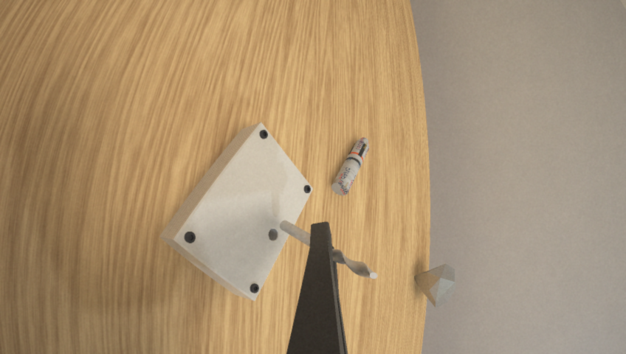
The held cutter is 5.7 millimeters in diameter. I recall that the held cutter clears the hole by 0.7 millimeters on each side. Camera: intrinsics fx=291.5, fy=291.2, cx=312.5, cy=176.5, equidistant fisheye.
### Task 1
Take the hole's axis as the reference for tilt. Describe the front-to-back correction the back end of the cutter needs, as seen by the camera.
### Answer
Leaning away from the camera
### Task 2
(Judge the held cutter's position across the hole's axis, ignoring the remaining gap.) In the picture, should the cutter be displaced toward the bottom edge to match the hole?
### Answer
Yes
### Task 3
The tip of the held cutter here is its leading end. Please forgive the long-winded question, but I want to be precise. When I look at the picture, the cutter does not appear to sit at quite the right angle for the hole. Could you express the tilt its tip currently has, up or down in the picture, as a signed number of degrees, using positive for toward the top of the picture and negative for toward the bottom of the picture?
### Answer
+18.2°
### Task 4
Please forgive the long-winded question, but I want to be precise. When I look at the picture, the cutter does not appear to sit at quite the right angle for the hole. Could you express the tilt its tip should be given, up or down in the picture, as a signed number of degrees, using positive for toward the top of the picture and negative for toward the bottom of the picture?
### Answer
-18.2°
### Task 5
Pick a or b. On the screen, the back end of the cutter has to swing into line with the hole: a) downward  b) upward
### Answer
b
